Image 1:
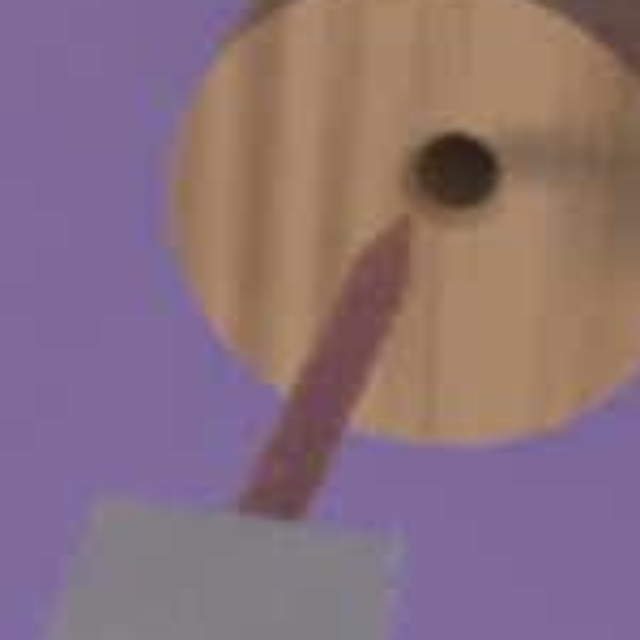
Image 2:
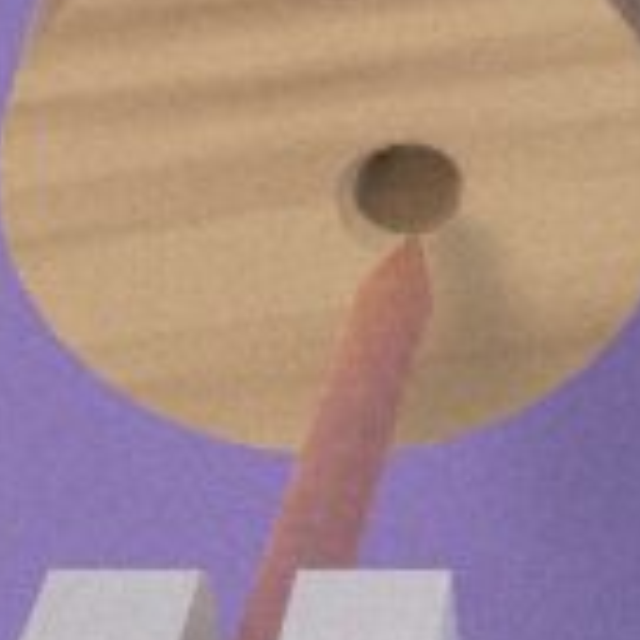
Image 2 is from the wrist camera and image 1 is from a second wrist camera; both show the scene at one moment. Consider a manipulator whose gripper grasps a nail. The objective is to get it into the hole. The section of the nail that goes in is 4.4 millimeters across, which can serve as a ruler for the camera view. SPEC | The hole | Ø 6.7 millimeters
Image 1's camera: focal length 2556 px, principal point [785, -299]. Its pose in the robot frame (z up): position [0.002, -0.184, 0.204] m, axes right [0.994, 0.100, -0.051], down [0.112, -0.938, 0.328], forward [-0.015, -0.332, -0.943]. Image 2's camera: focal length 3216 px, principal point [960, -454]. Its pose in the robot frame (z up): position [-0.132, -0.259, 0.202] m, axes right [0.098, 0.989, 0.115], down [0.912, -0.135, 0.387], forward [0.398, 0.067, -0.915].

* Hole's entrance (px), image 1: [455, 178]
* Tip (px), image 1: [408, 215]
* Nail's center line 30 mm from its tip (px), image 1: [272, 507]
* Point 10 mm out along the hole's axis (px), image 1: [431, 248]
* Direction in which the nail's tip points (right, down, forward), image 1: [0.15, -0.42, 0.89]
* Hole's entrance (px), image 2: [408, 199]
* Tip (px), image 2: [414, 239]
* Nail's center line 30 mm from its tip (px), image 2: [310, 556]
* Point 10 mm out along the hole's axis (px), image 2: [400, 297]
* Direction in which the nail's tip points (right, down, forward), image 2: [0.01, -0.32, 0.95]
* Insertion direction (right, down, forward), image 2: [-0.12, -0.39, 0.91]
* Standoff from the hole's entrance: 8 mm
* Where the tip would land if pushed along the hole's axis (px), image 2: [419, 166]
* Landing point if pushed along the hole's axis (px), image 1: [427, 163]

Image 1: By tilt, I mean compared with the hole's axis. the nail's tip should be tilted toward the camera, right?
no

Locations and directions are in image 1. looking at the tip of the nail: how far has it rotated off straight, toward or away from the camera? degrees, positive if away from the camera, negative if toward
-8°

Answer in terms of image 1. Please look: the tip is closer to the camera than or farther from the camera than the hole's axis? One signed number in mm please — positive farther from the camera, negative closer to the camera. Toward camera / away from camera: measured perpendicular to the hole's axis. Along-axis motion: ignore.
0

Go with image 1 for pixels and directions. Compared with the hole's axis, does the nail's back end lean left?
Yes

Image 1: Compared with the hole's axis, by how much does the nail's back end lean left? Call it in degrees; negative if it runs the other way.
3
